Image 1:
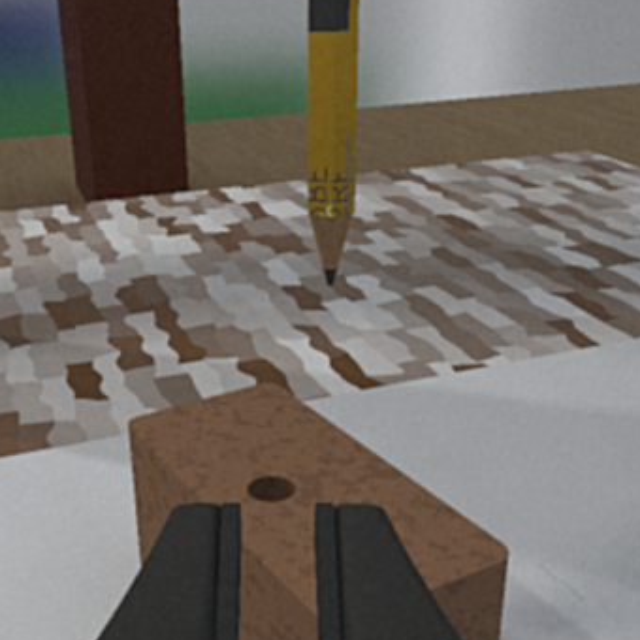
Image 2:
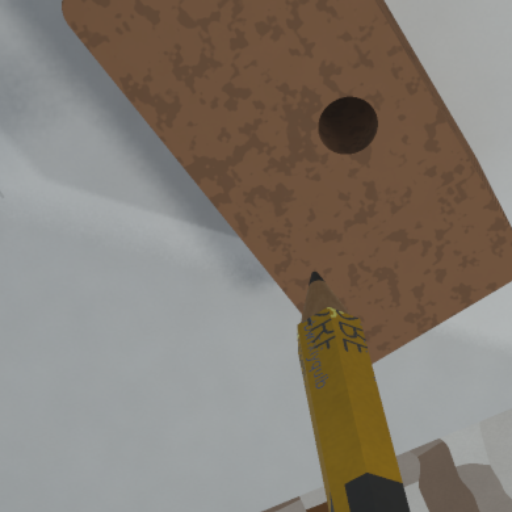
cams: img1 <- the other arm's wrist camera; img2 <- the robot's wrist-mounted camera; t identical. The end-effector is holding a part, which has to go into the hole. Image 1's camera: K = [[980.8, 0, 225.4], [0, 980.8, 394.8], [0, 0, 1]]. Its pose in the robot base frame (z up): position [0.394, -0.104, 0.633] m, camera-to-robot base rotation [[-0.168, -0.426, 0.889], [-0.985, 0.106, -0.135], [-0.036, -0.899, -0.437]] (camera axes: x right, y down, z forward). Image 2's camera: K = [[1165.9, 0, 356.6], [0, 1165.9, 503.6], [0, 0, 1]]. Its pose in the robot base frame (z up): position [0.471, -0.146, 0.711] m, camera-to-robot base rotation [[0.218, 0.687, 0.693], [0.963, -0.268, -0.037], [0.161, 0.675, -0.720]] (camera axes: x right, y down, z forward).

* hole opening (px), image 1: (271, 488)
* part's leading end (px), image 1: (330, 285)
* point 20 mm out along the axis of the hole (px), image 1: (269, 401)
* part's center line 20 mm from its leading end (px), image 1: (331, 176)
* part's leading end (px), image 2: (314, 274)
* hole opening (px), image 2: (348, 126)
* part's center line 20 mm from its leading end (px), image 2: (335, 365)
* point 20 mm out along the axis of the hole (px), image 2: (368, 183)
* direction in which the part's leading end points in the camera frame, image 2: [-0.16, -0.72, 0.68]
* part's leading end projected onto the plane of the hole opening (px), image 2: (279, 135)
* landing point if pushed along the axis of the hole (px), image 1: (327, 486)
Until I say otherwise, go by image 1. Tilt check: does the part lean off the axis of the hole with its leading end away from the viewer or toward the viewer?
toward
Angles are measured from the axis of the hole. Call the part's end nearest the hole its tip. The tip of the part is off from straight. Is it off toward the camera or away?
toward
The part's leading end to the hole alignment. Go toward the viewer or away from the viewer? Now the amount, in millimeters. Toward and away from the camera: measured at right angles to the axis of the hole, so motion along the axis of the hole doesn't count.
1 mm toward
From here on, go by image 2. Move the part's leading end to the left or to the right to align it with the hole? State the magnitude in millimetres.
11 mm right
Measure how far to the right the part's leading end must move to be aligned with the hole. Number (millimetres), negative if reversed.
11
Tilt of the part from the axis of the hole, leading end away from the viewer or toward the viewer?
toward
